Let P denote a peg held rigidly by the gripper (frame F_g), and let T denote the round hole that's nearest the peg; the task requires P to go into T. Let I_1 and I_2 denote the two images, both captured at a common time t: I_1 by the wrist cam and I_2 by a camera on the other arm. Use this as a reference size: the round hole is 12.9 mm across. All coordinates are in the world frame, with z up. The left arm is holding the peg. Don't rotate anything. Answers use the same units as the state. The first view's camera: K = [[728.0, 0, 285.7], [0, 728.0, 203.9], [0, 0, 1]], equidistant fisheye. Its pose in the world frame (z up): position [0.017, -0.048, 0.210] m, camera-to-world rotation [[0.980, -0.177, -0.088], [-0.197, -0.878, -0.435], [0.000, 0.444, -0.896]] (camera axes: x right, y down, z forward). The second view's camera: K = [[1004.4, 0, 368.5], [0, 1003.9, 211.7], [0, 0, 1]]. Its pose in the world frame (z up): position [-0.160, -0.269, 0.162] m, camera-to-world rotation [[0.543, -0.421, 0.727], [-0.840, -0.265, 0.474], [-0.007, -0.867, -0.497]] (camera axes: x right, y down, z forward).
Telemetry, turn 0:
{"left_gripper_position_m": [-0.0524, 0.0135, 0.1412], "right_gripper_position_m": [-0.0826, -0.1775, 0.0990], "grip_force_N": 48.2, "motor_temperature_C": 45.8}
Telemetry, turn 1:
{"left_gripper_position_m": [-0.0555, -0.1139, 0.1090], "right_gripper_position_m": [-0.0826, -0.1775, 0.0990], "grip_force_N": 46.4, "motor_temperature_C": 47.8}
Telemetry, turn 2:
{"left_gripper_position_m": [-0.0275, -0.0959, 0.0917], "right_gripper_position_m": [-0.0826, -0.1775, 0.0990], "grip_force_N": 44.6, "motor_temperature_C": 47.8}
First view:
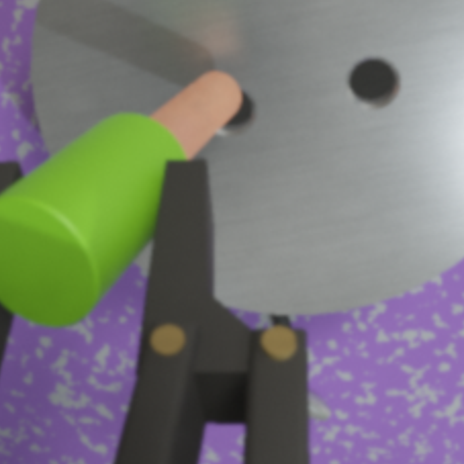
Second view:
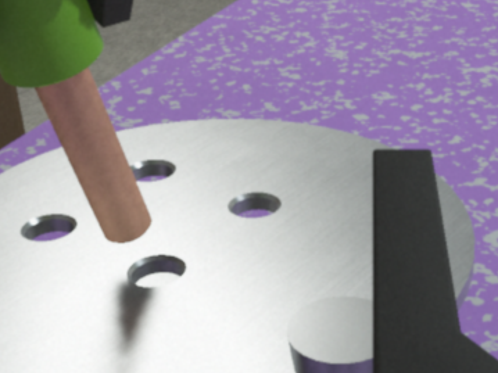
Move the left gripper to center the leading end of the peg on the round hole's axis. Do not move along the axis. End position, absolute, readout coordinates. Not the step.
[-0.0273, -0.1037, 0.0917]

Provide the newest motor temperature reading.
47.8 C

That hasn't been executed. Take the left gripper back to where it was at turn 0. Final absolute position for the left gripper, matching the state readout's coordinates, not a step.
[-0.0524, 0.0135, 0.1412]
